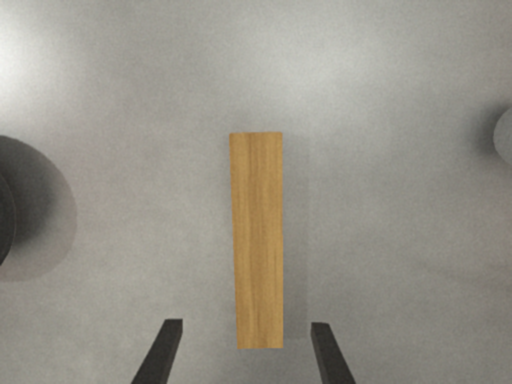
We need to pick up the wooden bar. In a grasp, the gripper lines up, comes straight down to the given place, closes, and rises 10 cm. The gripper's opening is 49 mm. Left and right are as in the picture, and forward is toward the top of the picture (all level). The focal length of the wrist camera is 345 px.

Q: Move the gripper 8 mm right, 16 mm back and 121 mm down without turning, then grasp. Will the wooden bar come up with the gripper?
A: No
